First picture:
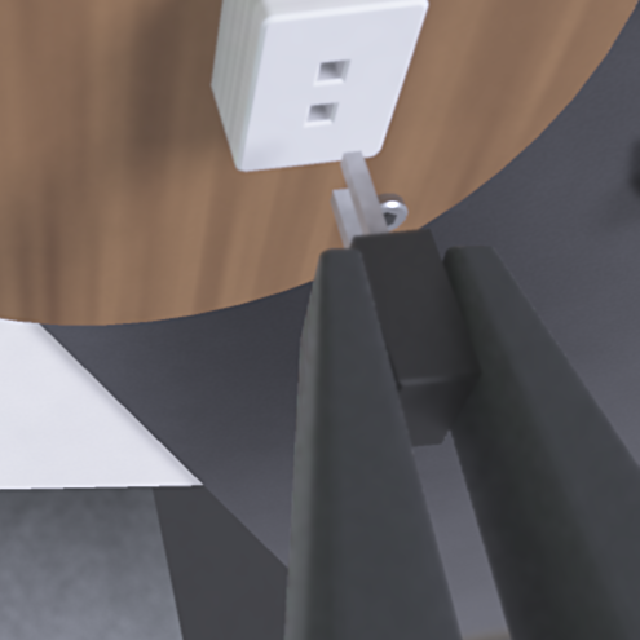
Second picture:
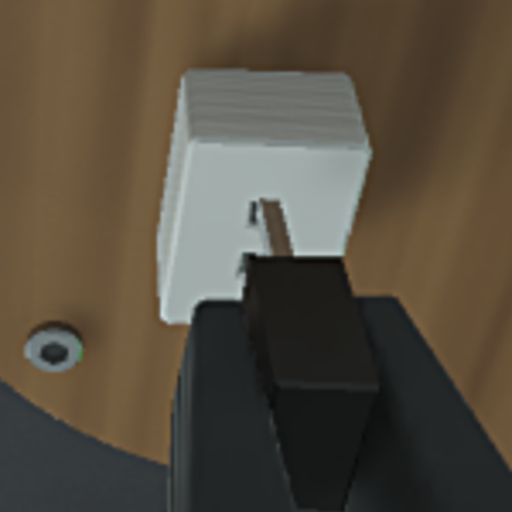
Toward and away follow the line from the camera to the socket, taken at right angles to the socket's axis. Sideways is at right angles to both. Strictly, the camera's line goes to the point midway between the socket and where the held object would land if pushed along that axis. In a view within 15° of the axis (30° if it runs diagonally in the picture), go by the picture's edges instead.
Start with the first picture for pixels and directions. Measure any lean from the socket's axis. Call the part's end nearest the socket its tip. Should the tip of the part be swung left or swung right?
It should be swung left.
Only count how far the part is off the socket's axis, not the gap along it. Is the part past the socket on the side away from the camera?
Yes
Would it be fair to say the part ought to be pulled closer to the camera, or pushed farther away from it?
pulled
